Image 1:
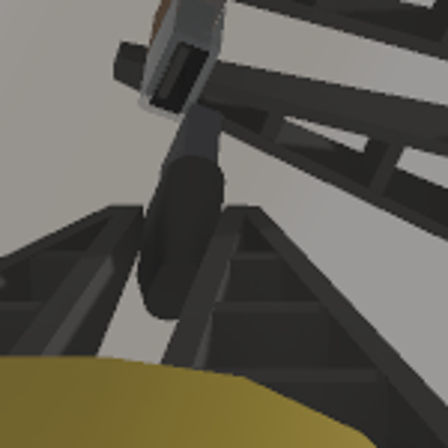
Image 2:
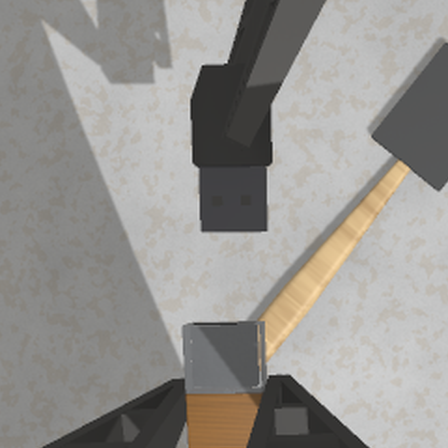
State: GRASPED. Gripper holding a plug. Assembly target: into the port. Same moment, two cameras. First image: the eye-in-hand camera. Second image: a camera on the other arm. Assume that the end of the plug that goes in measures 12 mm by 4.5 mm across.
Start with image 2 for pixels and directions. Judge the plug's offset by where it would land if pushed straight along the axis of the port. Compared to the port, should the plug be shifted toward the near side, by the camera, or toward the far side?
Toward the far side, 2.6 mm.
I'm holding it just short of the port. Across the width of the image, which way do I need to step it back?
To the left.
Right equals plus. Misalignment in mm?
2.8 mm
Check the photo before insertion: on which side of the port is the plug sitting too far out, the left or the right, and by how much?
The right, 2.8 mm
